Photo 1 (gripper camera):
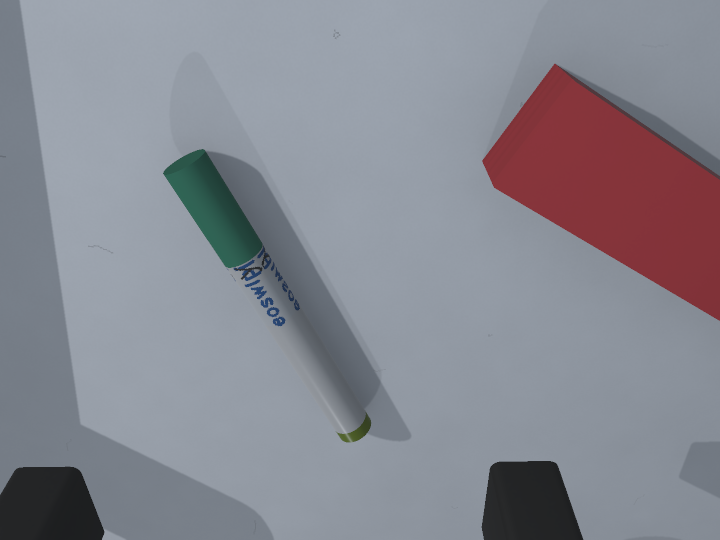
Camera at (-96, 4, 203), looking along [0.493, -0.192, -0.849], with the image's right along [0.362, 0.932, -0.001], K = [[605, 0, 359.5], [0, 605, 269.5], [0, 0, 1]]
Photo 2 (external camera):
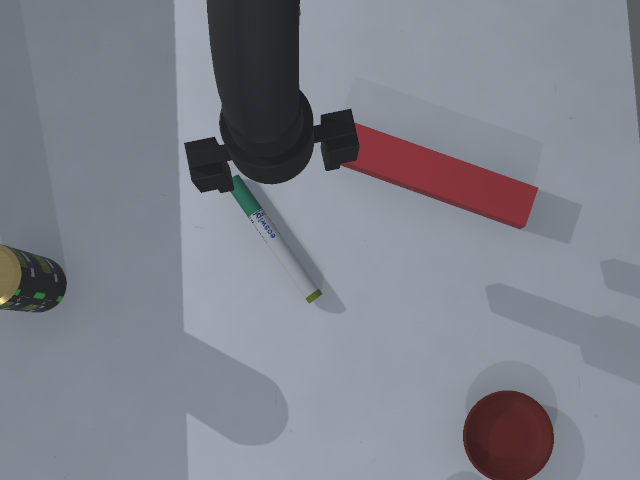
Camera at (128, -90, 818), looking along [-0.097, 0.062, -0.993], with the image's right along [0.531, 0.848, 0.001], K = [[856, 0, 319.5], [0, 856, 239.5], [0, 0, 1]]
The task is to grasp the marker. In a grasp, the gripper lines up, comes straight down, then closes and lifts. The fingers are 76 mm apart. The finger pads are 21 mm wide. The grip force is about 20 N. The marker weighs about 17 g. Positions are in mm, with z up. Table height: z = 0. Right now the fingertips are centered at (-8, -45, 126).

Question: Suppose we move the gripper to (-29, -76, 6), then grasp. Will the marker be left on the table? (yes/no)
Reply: no
